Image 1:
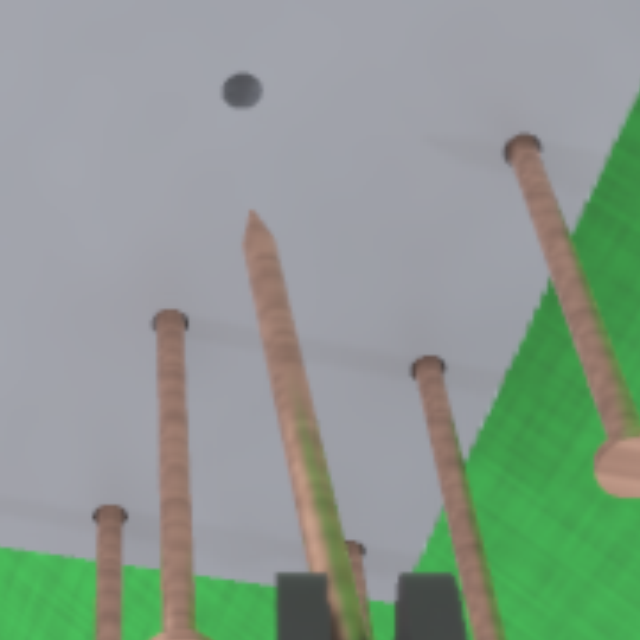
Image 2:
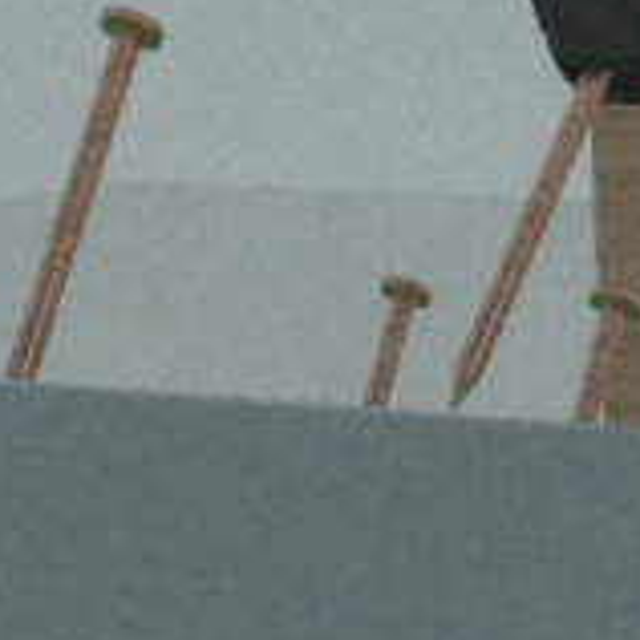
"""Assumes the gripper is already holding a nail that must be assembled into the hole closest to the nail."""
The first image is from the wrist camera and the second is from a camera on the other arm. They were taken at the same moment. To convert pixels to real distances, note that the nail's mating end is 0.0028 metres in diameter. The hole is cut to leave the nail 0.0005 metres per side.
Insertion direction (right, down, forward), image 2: [-0.25, 0.95, -0.19]
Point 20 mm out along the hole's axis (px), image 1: (255,215)
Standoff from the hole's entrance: 1.78 cm
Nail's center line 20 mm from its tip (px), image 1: (289,385)
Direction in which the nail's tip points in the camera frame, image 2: [-0.36, 0.90, -0.24]
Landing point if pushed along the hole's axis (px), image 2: (404,579)
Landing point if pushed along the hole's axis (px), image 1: (240,101)
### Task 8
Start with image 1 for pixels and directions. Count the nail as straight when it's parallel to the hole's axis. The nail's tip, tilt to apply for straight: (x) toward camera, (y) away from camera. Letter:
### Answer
y
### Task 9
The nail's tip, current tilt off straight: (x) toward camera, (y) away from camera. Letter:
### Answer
x
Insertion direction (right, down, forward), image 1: [-0.07, -0.58, 0.81]
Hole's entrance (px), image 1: (242,91)
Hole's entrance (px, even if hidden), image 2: (394,577)
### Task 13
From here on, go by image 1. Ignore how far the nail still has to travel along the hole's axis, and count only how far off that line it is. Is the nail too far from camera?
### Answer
Yes
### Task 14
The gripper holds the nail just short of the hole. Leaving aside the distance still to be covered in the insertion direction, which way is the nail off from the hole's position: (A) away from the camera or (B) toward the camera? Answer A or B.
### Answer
A
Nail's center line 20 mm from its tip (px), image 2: (526,238)
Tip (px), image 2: (451,410)
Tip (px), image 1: (251,210)
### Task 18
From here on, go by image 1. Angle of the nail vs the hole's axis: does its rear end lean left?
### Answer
No
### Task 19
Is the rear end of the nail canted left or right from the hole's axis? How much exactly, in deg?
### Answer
4° right
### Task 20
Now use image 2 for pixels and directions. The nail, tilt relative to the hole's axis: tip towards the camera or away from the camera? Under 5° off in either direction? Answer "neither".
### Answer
neither
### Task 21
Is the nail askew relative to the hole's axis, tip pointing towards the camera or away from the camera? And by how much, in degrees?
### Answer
3° towards
